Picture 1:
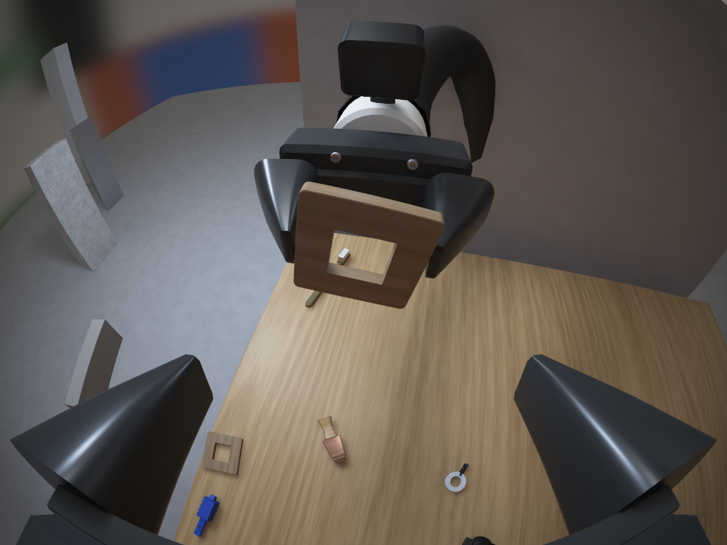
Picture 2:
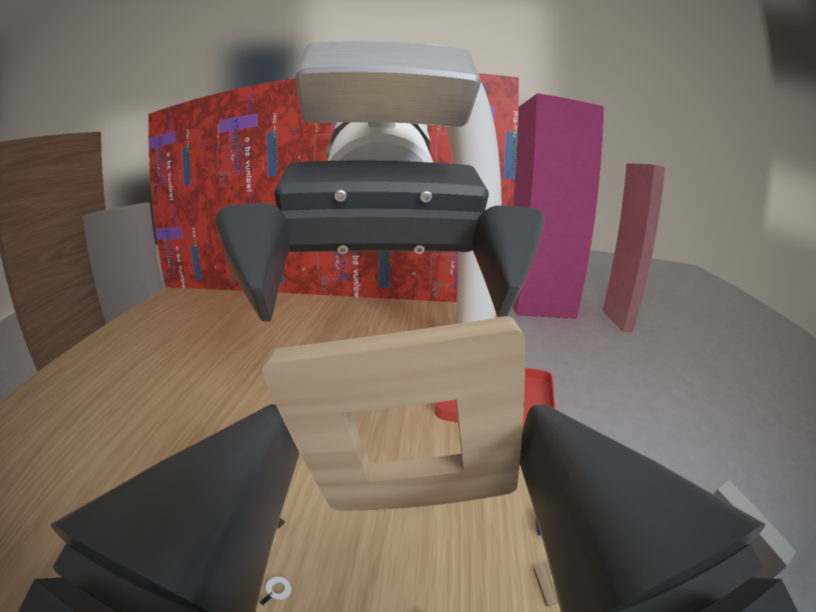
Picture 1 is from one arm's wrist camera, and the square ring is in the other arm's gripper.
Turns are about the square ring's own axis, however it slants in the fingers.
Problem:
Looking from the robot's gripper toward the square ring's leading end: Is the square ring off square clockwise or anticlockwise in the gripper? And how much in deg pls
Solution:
9.2 degrees anticlockwise

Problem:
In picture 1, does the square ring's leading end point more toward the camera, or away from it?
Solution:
Toward
